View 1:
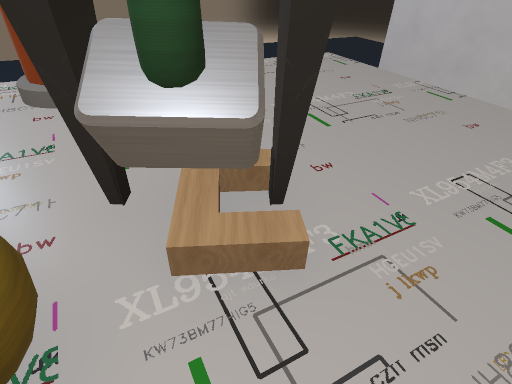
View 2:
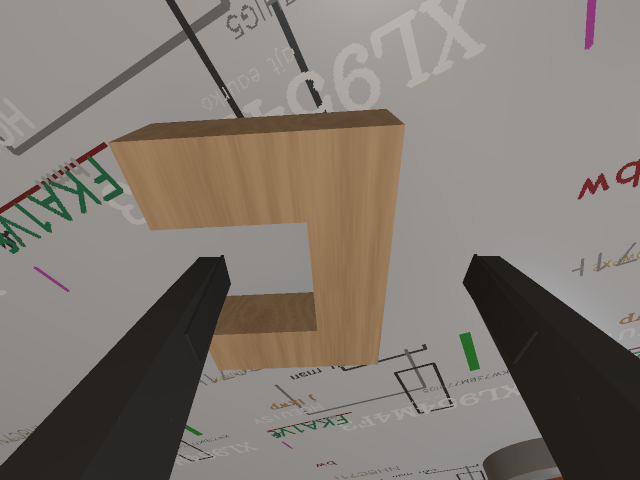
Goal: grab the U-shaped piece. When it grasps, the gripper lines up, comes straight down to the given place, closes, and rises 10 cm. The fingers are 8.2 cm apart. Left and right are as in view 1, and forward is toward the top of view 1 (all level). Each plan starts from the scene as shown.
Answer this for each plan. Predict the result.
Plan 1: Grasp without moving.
It's held firmly, and lifts cleanly.
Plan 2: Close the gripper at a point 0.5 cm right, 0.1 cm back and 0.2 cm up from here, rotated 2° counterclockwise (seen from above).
It's held firmly, and lifts cleanly.
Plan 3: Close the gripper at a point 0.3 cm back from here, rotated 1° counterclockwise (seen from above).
It's held firmly, and lifts cleanly.
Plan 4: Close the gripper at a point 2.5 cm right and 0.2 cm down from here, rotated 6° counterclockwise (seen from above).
It's held firmly, and lifts cleanly.
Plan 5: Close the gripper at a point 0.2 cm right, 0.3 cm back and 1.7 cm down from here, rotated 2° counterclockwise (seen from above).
A finger hits the table on the way in.
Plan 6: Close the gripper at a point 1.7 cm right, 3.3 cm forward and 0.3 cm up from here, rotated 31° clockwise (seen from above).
It's held firmly, and lifts cleanly.
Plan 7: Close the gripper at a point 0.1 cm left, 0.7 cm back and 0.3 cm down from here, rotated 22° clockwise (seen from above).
A finger hits the U-shaped piece on the way in.
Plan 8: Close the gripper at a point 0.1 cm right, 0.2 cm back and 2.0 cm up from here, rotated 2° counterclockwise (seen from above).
The fingers miss it, and close on air.
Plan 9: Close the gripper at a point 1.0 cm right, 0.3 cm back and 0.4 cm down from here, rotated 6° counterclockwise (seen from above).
It's held firmly, and lifts cleanly.
